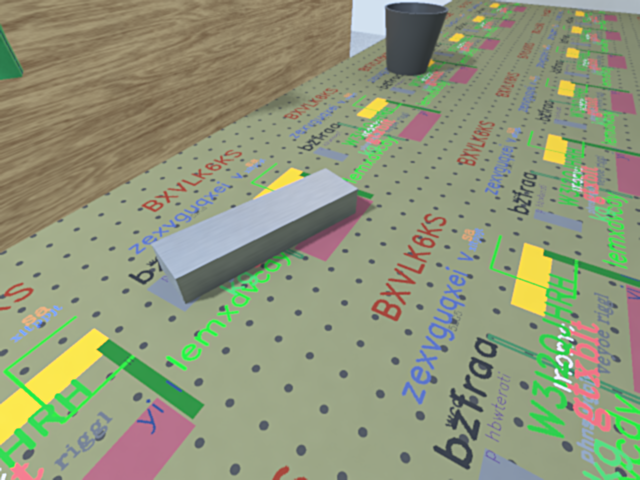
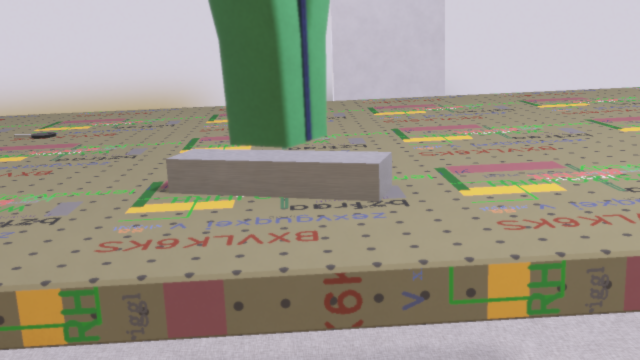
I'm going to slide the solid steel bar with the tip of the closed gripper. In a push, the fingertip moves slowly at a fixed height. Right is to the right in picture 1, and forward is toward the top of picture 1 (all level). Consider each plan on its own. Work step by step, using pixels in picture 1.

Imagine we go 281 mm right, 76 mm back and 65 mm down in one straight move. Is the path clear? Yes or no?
Path of the gripper's tip: (10, 75) to (339, 192)
Height above the table: 75 mm to 9 mm
After 261 mm, a finger hits the solid steel bar at (311, 174).
Answer: No

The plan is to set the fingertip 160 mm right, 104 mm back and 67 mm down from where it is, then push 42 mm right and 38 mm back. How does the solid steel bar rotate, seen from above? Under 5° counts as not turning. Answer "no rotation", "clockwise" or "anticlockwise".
Center of mass: (265, 226)
Path: (183, 213) to (228, 248)
Looking along the push, its line passes 30 mm right of the center of mass.
Pushing on the right turns it counterclockwise.
Answer: anticlockwise

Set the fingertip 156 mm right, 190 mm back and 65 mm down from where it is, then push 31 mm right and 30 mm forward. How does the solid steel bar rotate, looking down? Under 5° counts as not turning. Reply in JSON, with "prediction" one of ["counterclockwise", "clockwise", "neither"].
Center of mass: (265, 226)
Path: (133, 301) to (199, 264)
Looking along the push, its line passes 2 mm left of the center of mass.
That leaves almost no lever to turn it.
Answer: {"prediction": "neither"}

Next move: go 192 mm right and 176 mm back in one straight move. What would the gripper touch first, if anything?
Path of the gripper's tip: (10, 75) to (171, 196)
Height above the table: 75 mm to 75 mm
Nothing is in the way.
Answer: Nothing
